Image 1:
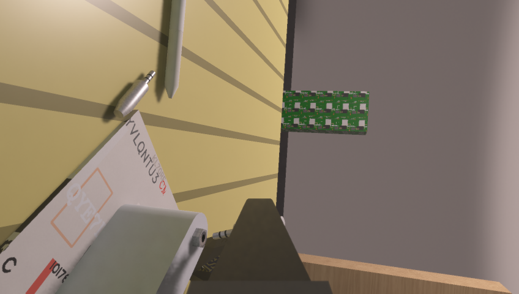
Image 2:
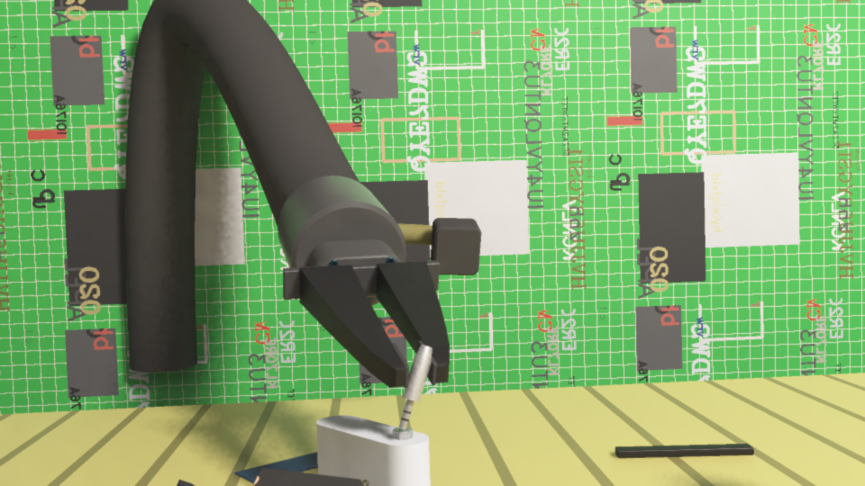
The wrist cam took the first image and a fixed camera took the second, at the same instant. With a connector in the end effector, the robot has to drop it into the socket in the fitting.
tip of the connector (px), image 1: (213, 236)
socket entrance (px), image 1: (203, 238)
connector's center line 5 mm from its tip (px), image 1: (221, 234)
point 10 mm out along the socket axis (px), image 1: (221, 241)
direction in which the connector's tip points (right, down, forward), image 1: [-0.89, 0.27, 0.37]
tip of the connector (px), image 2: (402, 429)
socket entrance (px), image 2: (402, 429)
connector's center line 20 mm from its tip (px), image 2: (414, 386)
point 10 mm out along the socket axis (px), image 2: (401, 408)
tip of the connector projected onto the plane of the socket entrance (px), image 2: (402, 434)
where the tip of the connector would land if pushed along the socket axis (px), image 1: (209, 235)
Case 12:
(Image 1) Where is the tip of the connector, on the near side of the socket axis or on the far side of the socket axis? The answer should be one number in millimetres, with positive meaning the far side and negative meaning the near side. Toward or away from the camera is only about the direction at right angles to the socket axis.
7.7
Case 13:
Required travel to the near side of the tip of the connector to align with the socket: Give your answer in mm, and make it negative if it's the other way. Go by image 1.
7.7
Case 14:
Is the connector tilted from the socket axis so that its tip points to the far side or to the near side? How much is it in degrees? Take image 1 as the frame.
Can't tell exactly from this view: somewhere between 6° to the near side and 24° to the far side. I'd look again from closer, or from another side.
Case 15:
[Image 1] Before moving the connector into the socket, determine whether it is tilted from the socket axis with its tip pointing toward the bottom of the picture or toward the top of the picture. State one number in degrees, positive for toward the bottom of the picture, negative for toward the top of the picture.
16
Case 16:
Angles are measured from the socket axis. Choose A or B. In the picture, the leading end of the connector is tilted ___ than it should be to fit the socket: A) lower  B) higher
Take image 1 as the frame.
A
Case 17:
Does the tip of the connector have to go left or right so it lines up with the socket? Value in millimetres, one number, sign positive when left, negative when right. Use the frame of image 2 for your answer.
-0.2
